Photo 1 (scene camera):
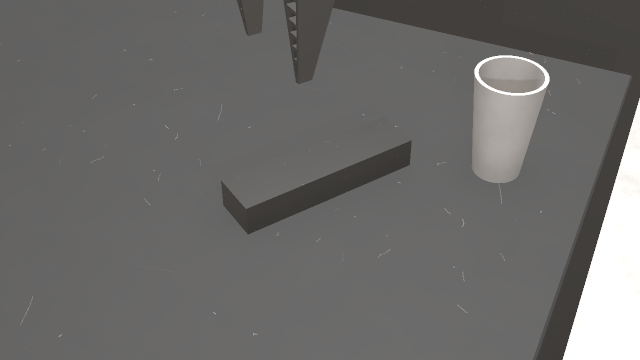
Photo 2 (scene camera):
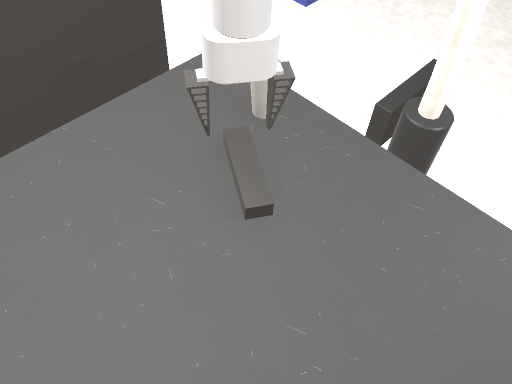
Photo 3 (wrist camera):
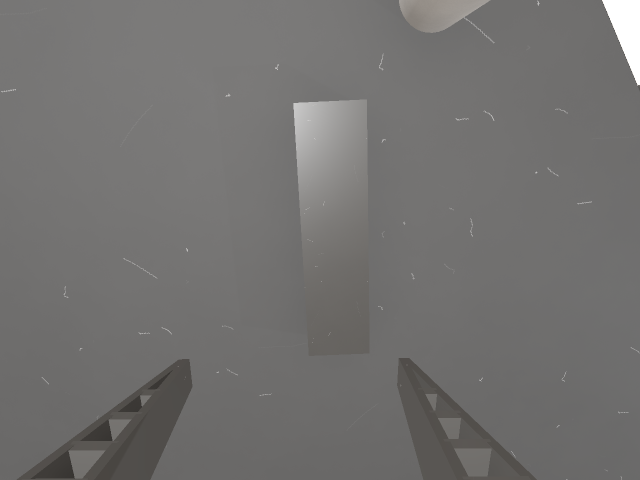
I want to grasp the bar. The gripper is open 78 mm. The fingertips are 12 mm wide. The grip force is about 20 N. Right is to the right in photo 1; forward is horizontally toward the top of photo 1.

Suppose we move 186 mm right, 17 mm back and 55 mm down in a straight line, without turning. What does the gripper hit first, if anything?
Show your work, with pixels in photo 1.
Path of the gripper's tip: [277, 56] to [509, 125]
Height above the table: 129 mm to 74 mm
After 183 mm, a finger hits the cup at [475, 73].
Answer: The cup
